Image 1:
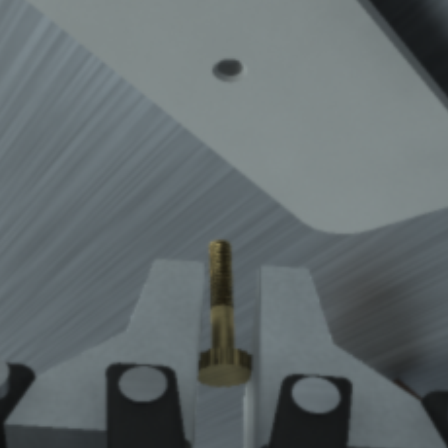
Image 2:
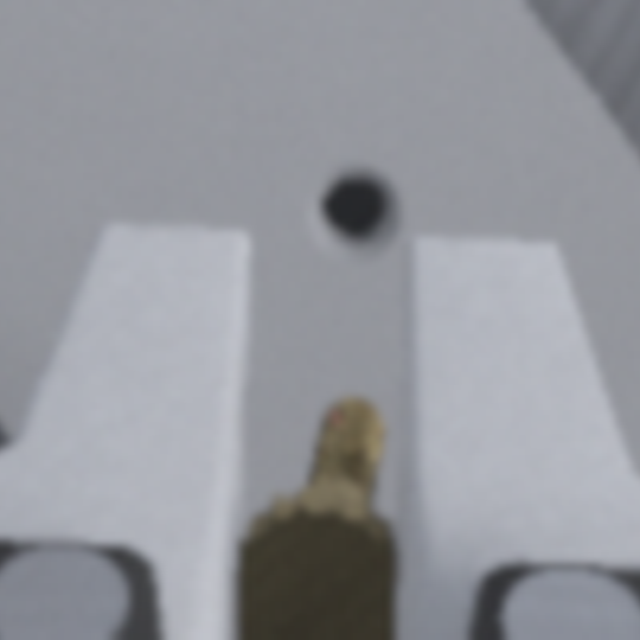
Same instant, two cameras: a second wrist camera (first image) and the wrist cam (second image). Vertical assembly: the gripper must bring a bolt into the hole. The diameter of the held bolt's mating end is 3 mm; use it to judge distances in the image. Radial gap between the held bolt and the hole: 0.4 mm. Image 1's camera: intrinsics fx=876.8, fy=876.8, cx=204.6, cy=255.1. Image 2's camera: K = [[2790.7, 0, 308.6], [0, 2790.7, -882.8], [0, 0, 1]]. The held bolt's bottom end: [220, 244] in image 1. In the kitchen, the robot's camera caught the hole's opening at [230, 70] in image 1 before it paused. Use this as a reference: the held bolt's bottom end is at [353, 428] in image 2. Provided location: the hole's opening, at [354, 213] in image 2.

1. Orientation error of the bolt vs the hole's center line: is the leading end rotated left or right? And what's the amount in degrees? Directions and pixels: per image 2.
4° right

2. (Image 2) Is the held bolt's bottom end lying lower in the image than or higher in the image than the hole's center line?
Lower

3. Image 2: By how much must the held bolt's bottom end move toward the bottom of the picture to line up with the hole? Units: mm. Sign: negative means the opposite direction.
-2.0

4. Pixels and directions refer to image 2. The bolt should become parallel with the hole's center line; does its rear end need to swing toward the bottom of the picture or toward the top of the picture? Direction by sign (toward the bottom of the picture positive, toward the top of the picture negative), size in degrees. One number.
-2

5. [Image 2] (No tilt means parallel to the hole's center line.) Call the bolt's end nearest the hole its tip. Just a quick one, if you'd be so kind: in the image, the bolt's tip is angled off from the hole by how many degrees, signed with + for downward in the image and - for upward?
-2°
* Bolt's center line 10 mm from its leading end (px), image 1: [222, 313]
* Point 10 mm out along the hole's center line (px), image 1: [226, 124]
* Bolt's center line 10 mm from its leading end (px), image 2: [335, 516]
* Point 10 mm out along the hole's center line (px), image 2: [354, 260]
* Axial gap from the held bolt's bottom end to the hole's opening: 30.9 mm
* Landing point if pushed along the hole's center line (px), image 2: [352, 251]
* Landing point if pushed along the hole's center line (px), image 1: [230, 61]
